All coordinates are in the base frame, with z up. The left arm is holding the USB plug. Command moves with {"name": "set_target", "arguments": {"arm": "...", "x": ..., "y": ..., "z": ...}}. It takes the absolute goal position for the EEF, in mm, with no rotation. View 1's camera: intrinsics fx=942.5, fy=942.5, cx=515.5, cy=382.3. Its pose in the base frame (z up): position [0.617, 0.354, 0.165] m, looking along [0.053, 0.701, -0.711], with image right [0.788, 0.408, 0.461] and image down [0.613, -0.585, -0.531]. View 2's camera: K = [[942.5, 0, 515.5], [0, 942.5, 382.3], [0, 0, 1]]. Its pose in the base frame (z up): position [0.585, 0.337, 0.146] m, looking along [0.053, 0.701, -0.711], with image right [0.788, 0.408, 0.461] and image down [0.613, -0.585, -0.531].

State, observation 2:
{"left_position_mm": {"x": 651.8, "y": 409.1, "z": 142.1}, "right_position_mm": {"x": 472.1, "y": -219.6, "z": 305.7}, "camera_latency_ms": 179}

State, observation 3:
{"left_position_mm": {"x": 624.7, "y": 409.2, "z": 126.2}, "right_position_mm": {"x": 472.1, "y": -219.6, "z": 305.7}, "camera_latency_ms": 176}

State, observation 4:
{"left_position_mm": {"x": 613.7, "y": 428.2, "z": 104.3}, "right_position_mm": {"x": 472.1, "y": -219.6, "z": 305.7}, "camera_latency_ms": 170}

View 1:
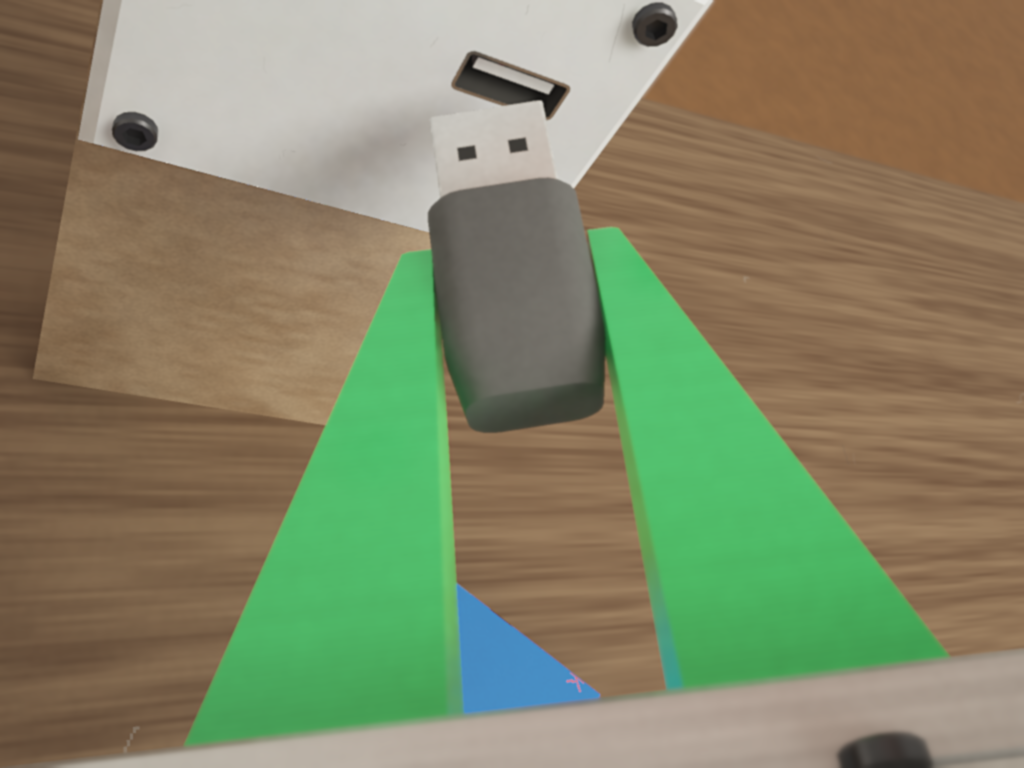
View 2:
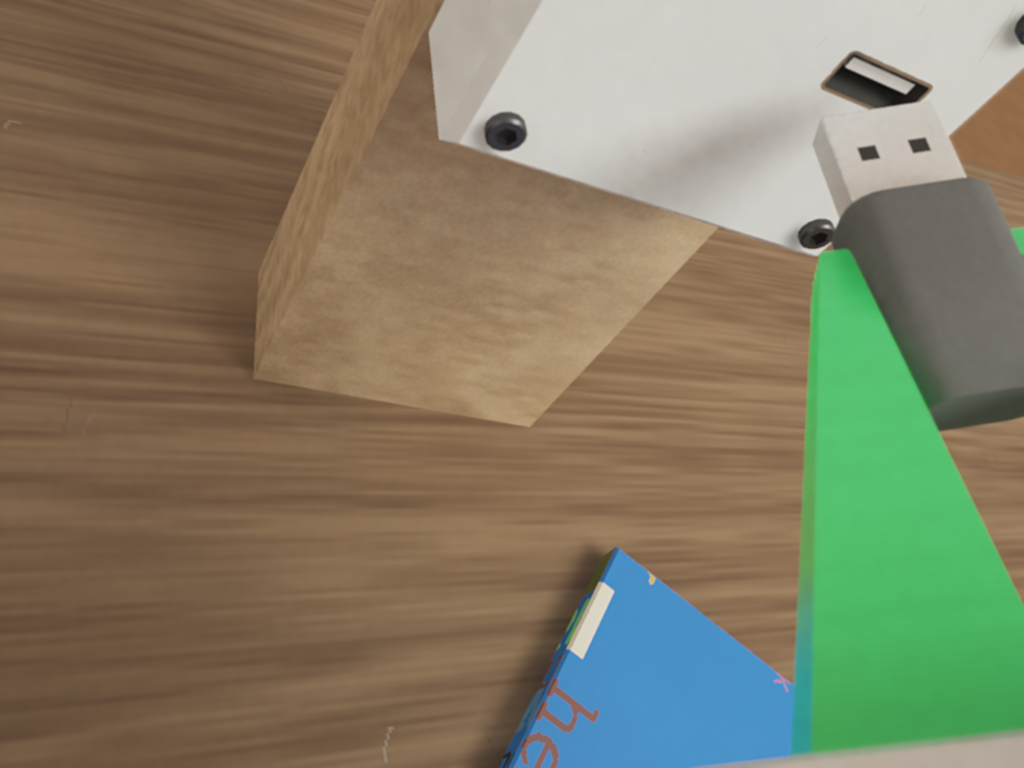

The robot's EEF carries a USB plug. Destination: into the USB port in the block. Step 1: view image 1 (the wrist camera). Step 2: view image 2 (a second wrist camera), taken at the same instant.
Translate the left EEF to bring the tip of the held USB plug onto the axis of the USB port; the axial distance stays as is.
{"name": "set_target", "arguments": {"arm": "left", "x": 616.6, "y": 430.2, "z": 104.8}}

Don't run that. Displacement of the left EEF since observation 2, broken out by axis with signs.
{"x": -38.1, "y": 19.1, "z": -37.8}
